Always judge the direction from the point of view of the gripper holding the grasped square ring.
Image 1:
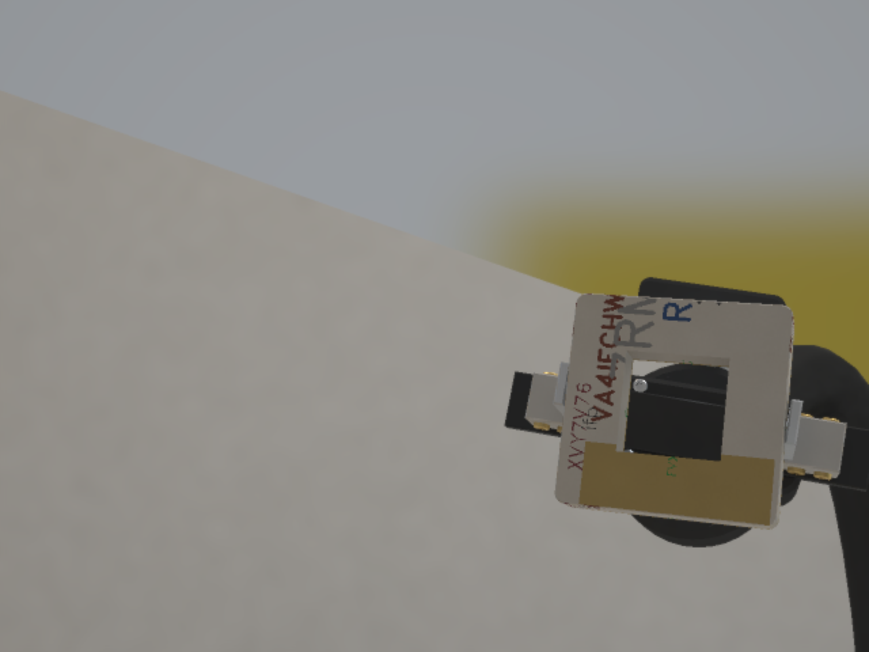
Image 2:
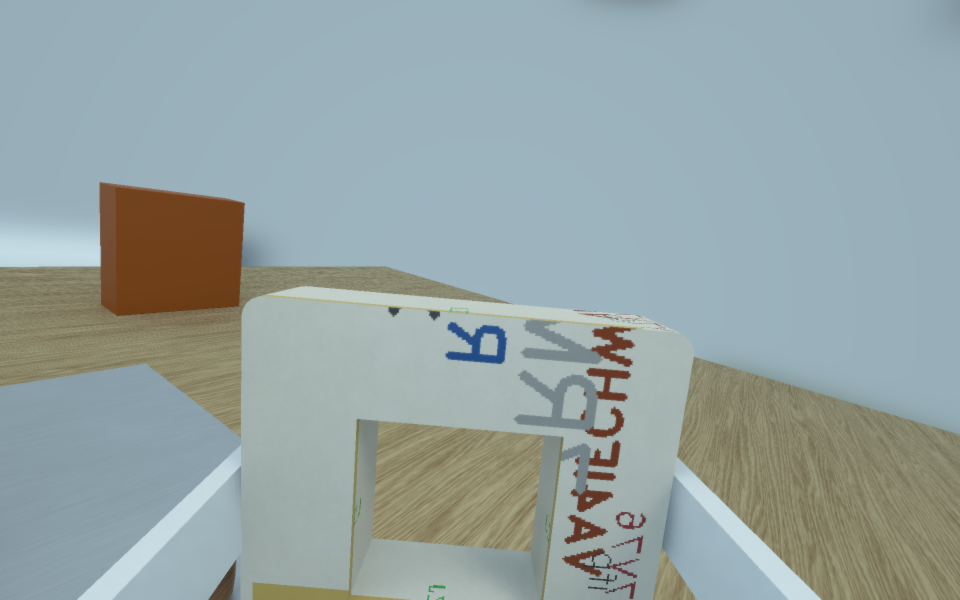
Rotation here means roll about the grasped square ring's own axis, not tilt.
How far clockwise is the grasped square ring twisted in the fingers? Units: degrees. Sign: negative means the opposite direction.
+4.2
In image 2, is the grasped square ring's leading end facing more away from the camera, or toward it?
Away
